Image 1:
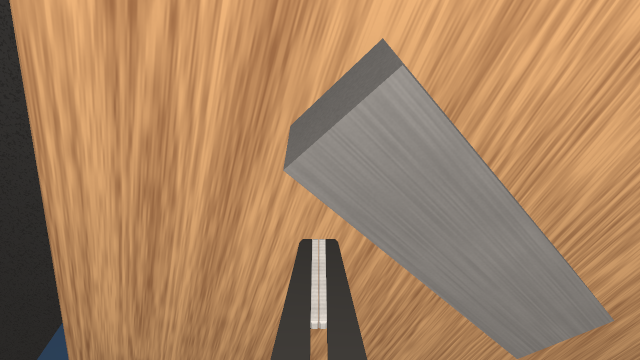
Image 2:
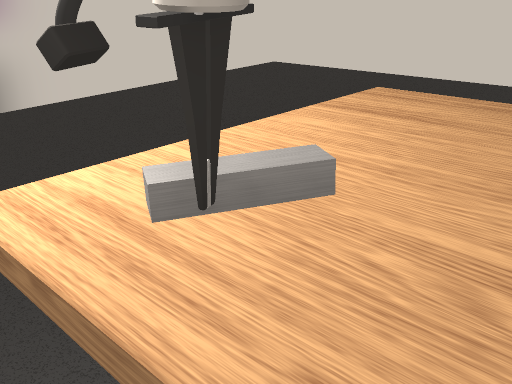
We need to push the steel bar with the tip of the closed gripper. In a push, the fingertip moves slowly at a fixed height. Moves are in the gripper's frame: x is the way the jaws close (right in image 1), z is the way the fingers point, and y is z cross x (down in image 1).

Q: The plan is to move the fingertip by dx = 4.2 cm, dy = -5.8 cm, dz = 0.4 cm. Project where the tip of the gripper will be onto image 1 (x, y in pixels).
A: (465, 95)

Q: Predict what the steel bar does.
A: It slides, and turns clockwise by about 40° (seen from above).

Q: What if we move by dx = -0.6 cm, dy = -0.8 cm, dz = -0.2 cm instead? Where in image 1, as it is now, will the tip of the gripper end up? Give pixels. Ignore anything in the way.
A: (303, 232)

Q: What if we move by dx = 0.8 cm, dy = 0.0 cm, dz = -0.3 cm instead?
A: (340, 249)
